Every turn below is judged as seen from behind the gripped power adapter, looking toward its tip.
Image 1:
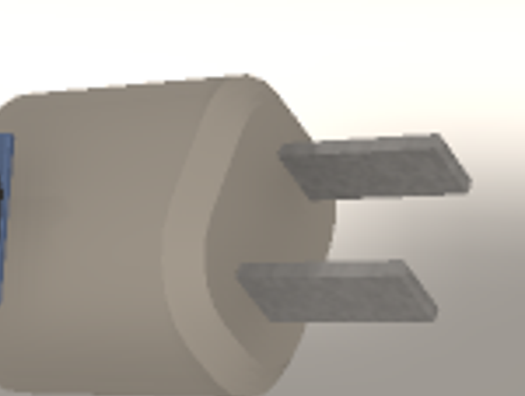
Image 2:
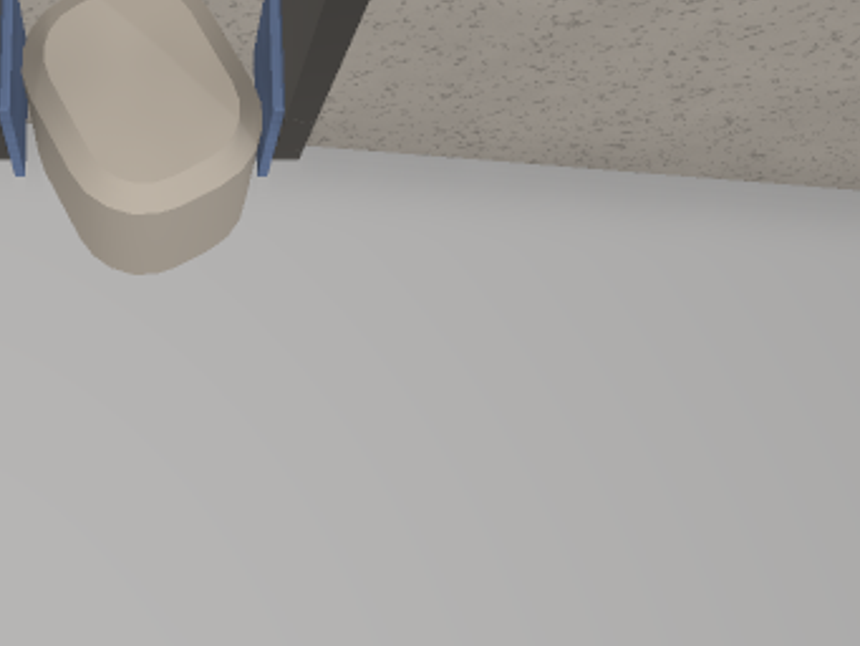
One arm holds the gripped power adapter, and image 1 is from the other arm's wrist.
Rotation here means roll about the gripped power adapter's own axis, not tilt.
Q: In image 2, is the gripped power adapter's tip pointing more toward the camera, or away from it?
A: away
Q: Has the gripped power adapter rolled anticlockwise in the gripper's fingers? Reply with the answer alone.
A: yes
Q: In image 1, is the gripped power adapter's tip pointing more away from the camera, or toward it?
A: toward
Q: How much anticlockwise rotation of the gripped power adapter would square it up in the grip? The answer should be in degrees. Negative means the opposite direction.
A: -27.9
